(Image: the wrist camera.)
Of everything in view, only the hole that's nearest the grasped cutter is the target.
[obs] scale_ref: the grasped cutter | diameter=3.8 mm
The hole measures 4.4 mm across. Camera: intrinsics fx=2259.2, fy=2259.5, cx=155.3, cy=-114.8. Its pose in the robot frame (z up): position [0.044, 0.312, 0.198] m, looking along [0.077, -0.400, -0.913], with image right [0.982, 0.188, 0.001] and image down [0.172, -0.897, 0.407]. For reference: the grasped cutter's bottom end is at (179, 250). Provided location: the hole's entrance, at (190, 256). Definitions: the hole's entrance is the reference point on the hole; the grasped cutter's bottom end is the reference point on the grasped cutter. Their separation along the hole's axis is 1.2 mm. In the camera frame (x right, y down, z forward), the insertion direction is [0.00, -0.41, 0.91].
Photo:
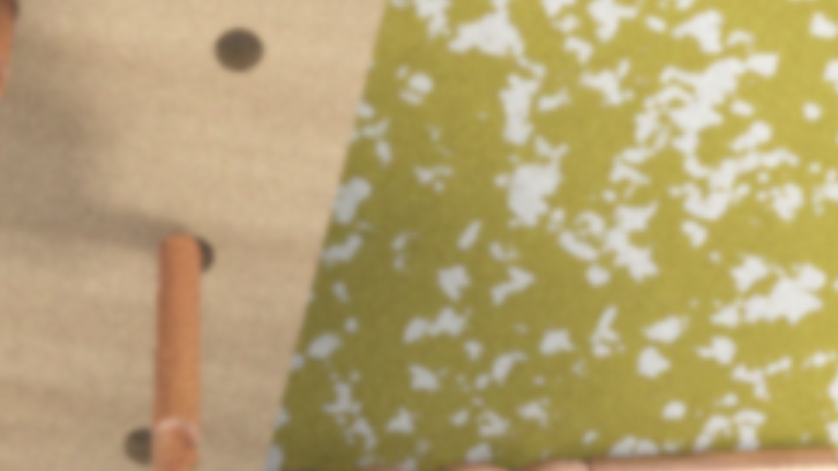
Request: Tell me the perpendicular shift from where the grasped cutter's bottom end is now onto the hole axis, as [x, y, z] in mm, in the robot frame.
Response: [1.3, -1.2, 0.0]
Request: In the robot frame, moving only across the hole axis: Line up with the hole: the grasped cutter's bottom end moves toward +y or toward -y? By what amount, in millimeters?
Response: -y, 1.2 mm
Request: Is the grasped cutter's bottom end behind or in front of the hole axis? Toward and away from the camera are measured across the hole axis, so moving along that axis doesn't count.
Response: in front
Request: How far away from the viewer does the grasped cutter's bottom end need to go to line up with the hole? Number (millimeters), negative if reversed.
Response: +1.5
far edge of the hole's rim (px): (191, 277)
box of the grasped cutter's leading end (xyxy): [158, 232, 200, 267]
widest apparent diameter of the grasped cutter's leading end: 42 px
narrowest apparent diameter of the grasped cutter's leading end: 35 px
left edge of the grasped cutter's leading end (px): (158, 250)
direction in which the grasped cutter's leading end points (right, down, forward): [0.02, -0.41, 0.91]
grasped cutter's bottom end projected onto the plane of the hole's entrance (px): (178, 242)
